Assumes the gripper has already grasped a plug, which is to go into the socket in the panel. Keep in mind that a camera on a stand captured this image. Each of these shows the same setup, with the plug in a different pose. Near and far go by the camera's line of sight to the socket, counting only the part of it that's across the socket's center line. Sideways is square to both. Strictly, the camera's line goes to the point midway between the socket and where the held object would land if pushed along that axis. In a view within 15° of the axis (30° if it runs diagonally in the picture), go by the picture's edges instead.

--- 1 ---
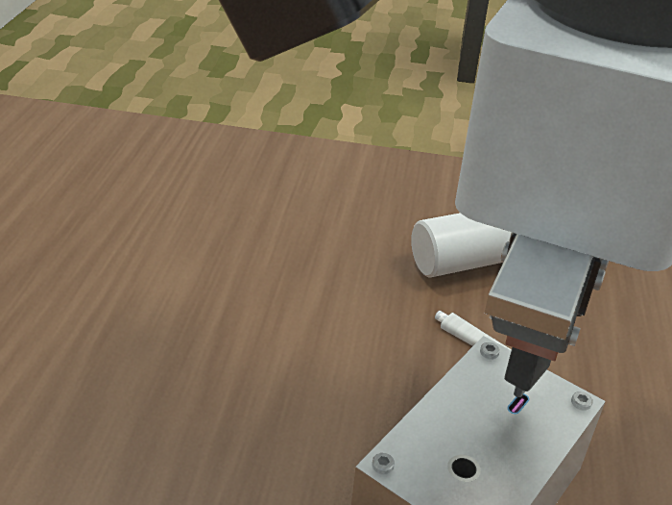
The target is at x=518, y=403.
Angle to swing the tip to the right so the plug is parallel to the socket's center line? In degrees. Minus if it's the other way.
0

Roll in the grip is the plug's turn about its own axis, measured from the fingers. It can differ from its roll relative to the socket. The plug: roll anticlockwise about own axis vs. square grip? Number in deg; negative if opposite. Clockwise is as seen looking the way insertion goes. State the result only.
-14

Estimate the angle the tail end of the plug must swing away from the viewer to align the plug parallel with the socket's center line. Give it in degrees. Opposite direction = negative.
0

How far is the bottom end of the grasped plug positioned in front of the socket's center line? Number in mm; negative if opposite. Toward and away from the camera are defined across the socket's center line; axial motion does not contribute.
0.1

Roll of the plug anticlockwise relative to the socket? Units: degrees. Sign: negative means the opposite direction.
0

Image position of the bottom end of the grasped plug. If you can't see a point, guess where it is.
x=522, y=389

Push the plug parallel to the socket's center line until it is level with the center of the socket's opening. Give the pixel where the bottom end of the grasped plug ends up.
x=518, y=403

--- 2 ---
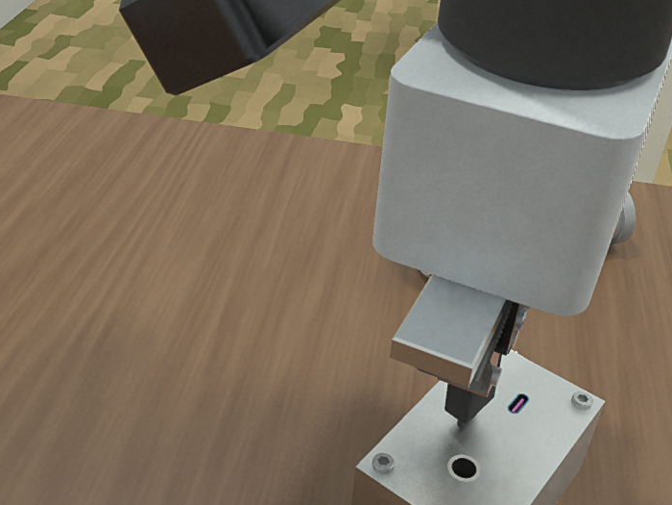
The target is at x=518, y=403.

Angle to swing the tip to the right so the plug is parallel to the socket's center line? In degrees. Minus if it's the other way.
-2

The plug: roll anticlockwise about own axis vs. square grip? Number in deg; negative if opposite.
-19

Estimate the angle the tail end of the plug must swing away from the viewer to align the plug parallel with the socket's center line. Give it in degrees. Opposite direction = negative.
3

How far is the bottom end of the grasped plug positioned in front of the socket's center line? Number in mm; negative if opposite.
12.3

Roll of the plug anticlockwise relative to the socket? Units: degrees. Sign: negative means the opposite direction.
-6

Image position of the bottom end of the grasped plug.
x=466, y=418

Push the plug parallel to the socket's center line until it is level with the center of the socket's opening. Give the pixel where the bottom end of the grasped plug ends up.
x=466, y=419

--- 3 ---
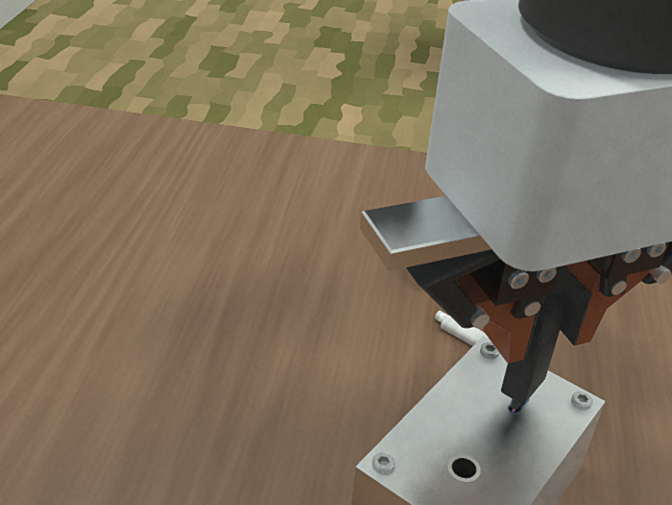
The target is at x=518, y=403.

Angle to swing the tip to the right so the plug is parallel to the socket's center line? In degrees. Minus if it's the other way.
0

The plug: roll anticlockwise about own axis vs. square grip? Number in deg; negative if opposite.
30

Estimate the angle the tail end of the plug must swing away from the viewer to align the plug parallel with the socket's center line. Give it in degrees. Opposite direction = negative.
0

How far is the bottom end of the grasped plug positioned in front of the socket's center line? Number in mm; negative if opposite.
-0.2

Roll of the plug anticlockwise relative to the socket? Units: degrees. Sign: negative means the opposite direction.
0

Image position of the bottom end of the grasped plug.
x=518, y=401

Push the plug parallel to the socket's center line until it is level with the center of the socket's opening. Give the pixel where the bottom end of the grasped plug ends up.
x=518, y=402

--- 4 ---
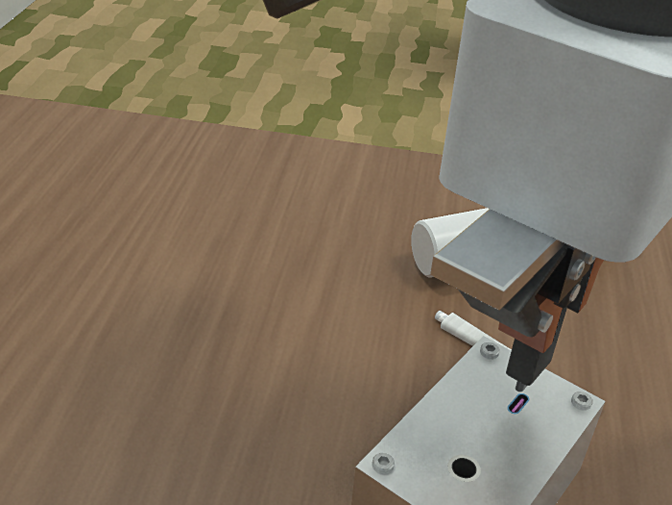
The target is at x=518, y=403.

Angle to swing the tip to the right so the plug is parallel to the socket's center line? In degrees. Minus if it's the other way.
0

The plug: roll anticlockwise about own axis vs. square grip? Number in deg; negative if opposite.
0

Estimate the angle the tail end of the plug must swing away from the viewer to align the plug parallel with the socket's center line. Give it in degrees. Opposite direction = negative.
0

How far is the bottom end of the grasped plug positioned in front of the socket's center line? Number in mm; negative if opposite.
0.0

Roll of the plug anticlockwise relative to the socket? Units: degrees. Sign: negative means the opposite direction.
0

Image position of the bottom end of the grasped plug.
x=523, y=384

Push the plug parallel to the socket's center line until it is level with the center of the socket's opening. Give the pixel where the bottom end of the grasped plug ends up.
x=518, y=403

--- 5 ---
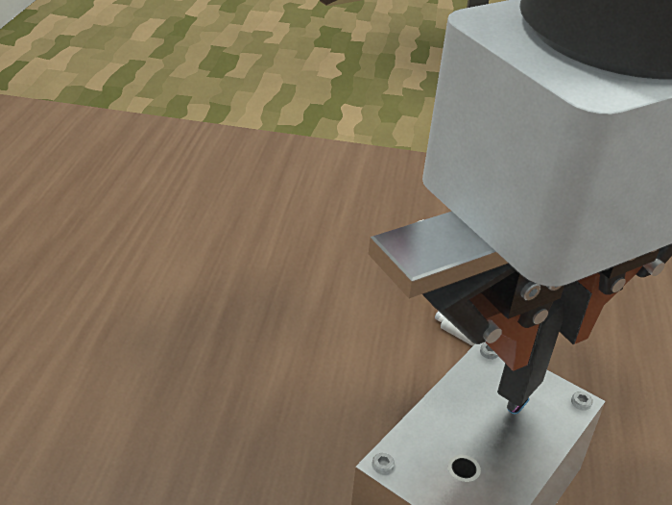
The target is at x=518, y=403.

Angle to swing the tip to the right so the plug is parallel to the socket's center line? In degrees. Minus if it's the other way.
1

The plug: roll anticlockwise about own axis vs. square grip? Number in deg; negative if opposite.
20

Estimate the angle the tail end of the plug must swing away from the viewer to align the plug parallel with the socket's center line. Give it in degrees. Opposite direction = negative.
1

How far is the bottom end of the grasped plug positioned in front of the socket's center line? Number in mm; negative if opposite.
2.1

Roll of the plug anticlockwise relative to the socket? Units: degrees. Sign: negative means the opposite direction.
-2

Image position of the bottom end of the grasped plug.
x=515, y=402

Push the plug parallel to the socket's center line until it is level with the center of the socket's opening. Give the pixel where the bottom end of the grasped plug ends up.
x=514, y=407

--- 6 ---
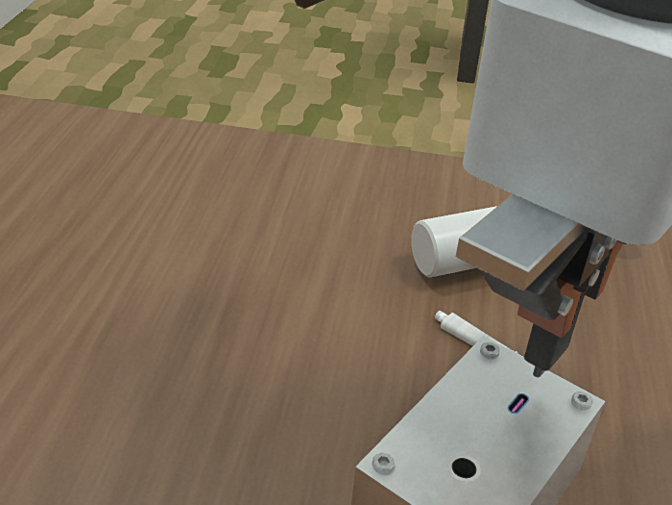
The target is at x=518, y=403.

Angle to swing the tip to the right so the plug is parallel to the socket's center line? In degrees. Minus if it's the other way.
0

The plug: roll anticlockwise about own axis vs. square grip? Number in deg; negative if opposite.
0

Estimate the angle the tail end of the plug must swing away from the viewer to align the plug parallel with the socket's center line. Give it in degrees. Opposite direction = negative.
0

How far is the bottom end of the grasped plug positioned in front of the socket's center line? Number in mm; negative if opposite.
-7.8

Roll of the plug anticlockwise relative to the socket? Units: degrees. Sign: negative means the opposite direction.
0

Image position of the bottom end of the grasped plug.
x=541, y=369

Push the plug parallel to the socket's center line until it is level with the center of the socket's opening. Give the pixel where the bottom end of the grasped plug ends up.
x=535, y=390

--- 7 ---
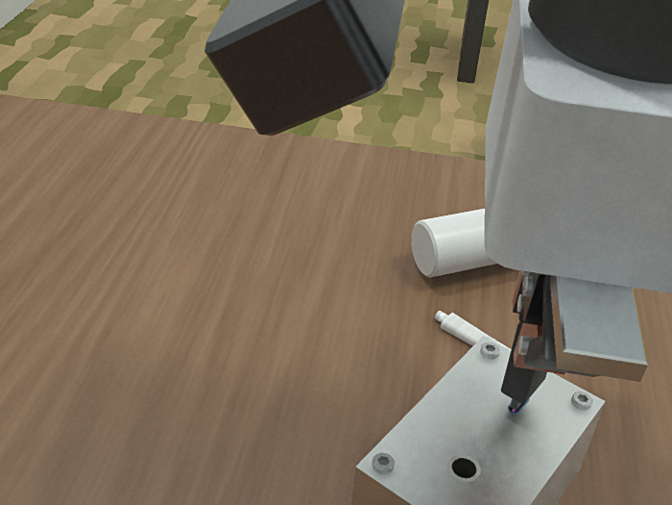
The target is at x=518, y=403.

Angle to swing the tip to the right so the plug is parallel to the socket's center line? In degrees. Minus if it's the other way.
0

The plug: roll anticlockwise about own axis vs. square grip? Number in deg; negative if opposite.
-30

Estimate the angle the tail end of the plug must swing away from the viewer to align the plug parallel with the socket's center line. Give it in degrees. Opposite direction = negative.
0

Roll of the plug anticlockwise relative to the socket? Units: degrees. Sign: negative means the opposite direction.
0

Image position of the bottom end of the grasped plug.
x=518, y=401

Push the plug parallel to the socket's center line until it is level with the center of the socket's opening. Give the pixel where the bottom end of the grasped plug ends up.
x=517, y=403

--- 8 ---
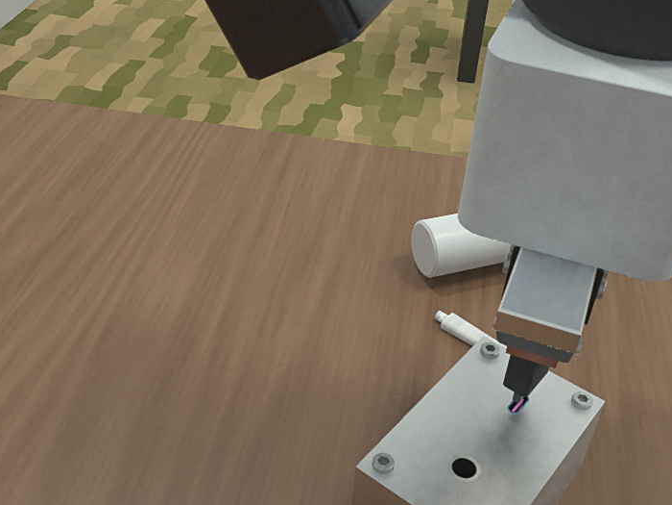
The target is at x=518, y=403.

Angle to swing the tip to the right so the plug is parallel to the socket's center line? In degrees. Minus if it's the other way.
0

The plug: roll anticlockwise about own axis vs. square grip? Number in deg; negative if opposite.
-17

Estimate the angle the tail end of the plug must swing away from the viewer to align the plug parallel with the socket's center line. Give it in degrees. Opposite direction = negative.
0

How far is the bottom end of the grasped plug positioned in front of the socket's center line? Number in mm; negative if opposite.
0.0

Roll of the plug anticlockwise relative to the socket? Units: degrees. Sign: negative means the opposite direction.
0

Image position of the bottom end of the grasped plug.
x=520, y=394

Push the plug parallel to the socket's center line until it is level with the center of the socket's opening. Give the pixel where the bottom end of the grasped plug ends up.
x=518, y=403
